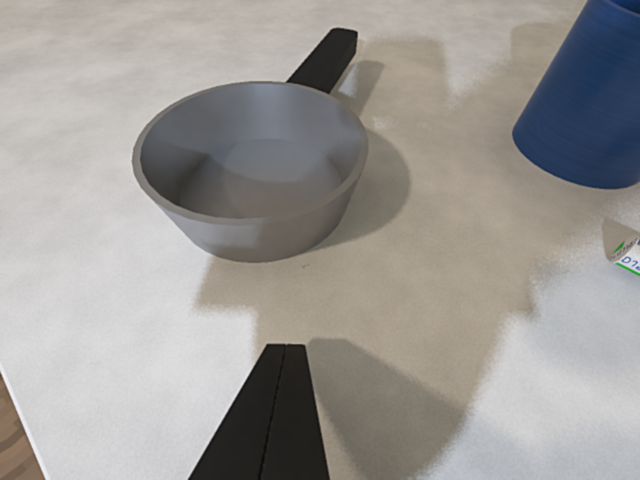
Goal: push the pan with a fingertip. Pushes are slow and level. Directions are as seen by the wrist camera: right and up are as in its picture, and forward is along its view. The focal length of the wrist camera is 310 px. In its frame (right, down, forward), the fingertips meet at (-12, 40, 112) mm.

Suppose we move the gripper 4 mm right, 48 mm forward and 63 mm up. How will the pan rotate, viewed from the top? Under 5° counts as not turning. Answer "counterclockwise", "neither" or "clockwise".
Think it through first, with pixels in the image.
The push goes from (286, 352) to (303, 195).
In the image, it goes mostly up.
The center of mass is at (268, 162).
The push's line passes right of the center of mass.
Pushing up, right of the center of mass, turns it counterclockwise.
Answer: counterclockwise
